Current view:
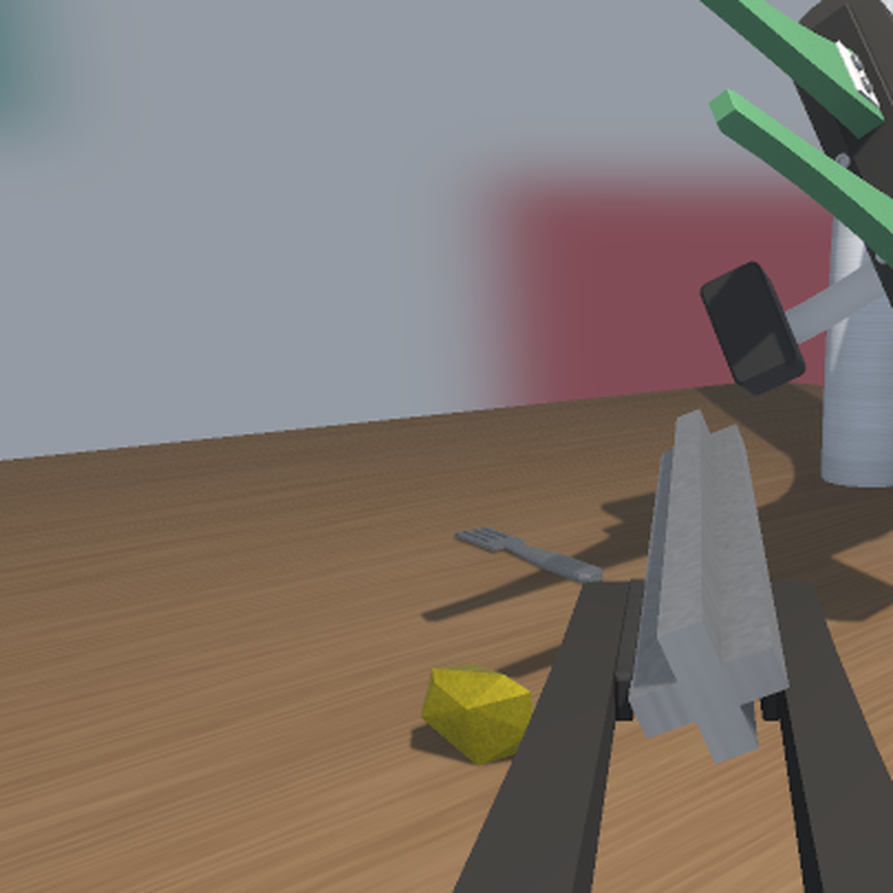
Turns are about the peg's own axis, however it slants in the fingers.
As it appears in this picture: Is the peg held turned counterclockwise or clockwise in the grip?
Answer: Counterclockwise

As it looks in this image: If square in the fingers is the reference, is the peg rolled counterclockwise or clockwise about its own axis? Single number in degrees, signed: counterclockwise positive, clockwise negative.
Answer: 22

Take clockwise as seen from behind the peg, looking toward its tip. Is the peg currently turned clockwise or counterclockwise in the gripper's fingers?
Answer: Counterclockwise

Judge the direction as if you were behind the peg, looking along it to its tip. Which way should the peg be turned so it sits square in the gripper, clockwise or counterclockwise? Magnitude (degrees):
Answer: Clockwise, 22°
